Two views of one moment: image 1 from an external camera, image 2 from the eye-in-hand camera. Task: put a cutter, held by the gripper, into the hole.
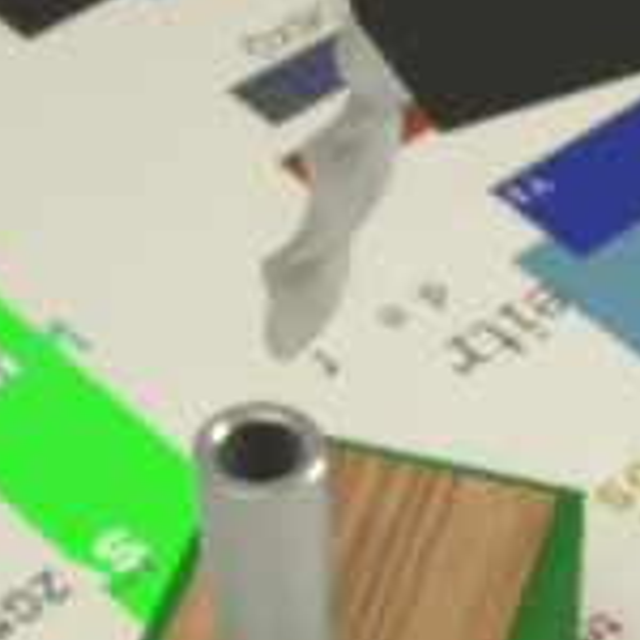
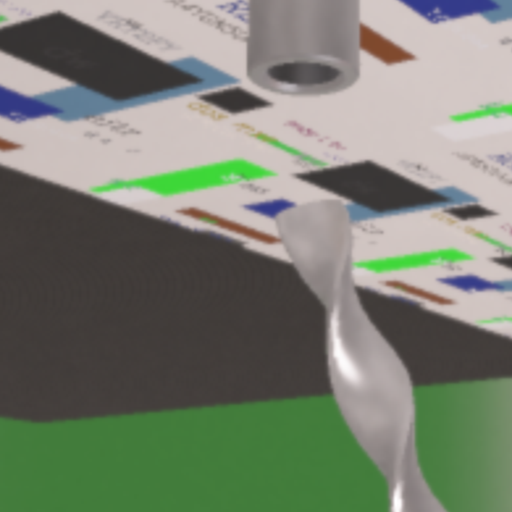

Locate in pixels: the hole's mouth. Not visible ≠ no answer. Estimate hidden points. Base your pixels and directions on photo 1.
(259,446)

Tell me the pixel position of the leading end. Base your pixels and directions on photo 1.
(283,324)

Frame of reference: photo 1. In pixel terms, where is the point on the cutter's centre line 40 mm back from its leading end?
(359,128)

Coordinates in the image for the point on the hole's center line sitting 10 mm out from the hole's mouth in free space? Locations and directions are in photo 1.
(254,384)

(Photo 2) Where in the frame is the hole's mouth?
(303,77)

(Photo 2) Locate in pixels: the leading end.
(308,209)

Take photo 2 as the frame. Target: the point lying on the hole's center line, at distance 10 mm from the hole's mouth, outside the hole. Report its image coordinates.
(302,147)

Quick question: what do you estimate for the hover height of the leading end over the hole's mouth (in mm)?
19.6 mm

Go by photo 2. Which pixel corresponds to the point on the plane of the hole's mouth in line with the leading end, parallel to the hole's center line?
(310,68)

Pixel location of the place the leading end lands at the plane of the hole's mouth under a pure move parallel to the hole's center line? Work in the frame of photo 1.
(291,449)

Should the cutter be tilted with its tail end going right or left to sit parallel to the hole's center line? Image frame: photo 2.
left

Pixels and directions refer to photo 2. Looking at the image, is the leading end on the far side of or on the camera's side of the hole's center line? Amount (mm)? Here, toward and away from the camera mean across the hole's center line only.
camera's side, 3.6 mm

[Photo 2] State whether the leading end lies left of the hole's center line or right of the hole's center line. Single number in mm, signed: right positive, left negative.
0.9

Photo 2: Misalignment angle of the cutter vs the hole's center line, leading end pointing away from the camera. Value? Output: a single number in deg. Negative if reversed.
12

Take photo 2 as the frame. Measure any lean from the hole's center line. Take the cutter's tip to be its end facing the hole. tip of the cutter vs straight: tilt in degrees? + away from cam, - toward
+12°
